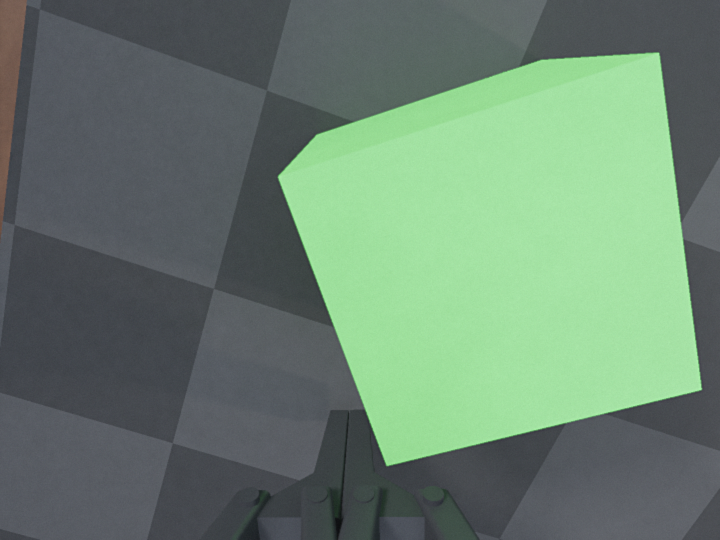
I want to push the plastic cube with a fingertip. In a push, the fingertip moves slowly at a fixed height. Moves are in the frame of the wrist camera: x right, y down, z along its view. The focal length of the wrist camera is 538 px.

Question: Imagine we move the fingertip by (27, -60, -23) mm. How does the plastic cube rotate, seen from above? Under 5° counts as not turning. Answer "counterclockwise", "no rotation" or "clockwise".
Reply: clockwise
